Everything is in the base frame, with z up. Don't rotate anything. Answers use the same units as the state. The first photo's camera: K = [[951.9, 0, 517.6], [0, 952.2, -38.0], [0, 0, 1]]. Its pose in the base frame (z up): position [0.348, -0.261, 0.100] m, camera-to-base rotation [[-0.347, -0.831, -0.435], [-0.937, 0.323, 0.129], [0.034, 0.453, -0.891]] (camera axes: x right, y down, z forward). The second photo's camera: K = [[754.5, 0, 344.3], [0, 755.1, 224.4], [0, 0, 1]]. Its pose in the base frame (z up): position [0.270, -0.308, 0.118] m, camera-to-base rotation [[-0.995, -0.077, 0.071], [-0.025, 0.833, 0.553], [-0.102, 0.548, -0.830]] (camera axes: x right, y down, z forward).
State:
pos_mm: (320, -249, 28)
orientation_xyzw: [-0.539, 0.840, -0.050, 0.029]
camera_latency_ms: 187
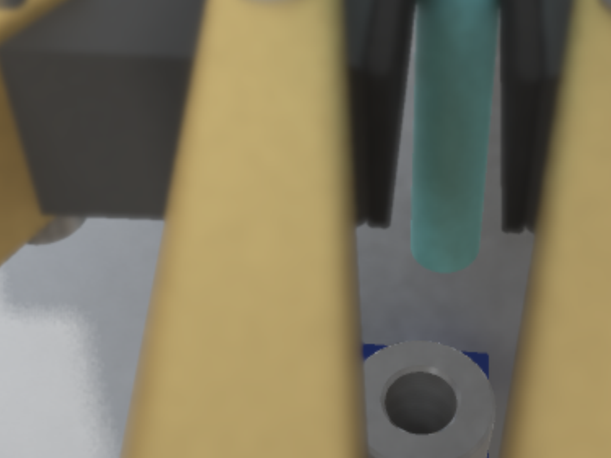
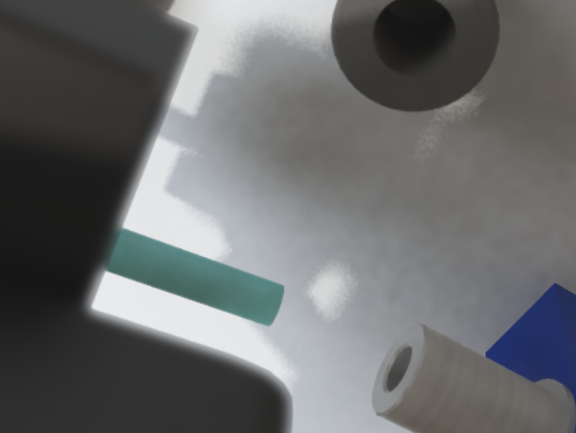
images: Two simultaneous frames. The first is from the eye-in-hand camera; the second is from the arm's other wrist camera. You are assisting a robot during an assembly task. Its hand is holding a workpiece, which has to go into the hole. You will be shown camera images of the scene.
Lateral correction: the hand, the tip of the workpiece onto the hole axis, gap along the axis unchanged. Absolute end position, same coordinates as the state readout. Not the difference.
(320, -249, 28)
